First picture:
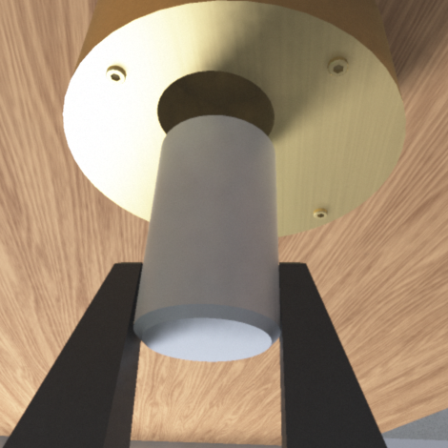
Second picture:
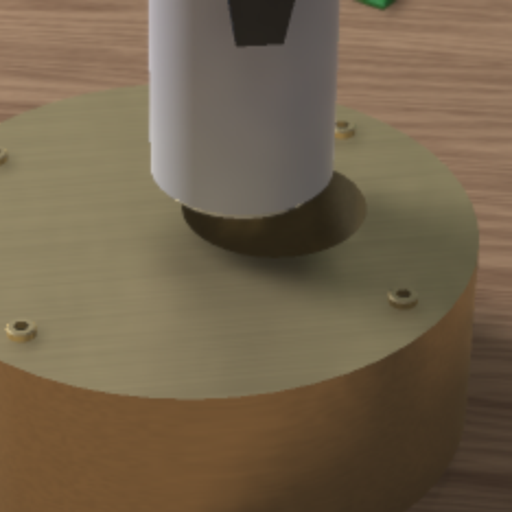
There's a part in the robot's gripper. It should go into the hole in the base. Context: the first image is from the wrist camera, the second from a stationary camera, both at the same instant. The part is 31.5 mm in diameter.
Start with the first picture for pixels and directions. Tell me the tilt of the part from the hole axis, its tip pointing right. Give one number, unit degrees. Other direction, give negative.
0
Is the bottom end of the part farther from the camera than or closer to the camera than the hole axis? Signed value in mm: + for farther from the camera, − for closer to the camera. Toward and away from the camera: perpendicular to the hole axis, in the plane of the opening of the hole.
5.6
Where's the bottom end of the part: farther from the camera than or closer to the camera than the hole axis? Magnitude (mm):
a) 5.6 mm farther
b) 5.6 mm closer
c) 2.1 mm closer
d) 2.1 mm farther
a
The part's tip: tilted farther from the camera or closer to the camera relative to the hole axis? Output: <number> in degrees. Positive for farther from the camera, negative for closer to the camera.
0
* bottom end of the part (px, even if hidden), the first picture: (218, 151)
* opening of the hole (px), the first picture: (216, 118)
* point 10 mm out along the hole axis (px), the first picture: (214, 145)
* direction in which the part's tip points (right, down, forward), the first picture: [0.00, -0.83, 0.55]
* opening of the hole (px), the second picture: (274, 206)
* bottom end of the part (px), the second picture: (242, 175)
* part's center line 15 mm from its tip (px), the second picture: (242, 99)
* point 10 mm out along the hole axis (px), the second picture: (275, 156)
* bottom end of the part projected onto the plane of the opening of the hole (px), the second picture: (241, 210)
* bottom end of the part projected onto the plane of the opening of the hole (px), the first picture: (220, 133)
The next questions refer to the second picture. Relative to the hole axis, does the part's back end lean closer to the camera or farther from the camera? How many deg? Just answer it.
0 deg
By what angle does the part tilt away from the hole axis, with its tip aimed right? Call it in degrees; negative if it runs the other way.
0
